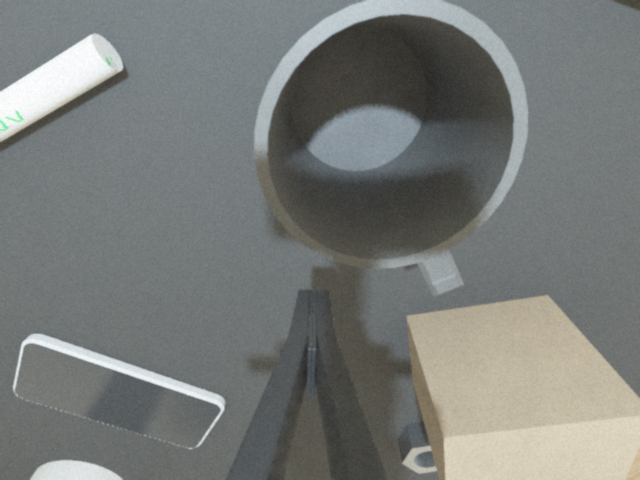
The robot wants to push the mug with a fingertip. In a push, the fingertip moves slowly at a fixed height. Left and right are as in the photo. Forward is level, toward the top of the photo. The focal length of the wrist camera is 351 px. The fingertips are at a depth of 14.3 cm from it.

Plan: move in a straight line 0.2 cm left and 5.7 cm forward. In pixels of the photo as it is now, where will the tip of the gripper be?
(305, 179)

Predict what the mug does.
It slides, and turns clockwise by about 30° (seen from above).
